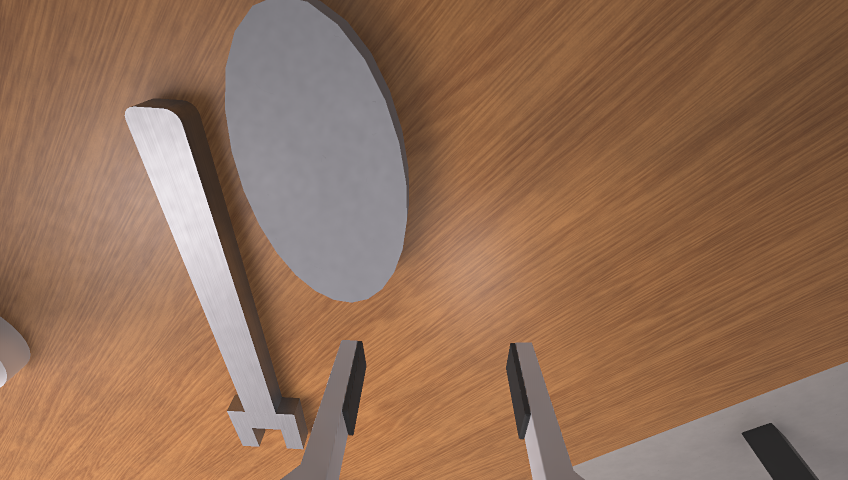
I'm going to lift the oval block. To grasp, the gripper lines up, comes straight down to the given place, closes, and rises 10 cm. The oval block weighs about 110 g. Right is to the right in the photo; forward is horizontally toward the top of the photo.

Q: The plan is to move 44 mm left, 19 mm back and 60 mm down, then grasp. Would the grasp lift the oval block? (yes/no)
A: no

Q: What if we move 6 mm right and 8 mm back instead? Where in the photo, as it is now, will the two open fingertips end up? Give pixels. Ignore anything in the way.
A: (380, 365) and (519, 367)

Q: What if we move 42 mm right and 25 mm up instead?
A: (478, 418) and (649, 421)

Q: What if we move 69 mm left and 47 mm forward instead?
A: (140, 254) and (310, 255)

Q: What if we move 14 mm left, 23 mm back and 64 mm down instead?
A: (363, 286) and (460, 287)
